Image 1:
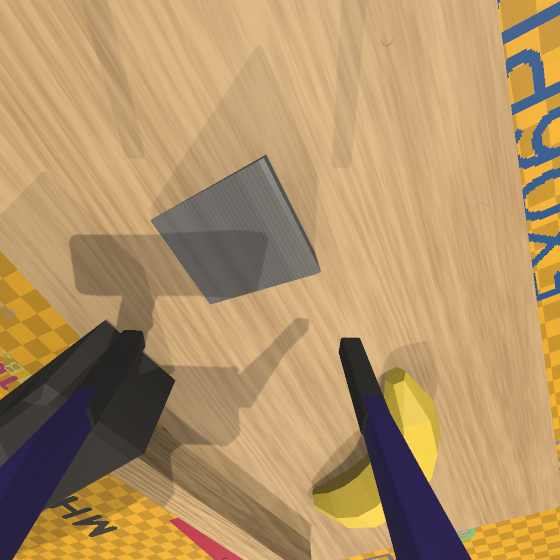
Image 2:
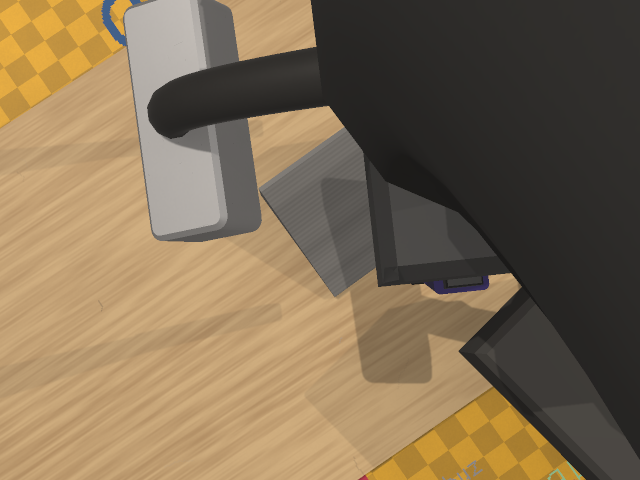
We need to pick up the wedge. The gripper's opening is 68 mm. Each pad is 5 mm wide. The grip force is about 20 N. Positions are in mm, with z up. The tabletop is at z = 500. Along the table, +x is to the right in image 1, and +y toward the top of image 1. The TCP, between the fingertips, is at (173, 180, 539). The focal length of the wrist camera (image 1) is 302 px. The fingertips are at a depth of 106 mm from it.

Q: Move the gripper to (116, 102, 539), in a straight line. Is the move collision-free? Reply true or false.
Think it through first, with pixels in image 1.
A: Path of the gripper's tip: (242, 341) to (128, 480)
Height above the table: 39 mm to 39 mm
After 33 mm, a finger hits the mallet at (84, 411).
Answer: false
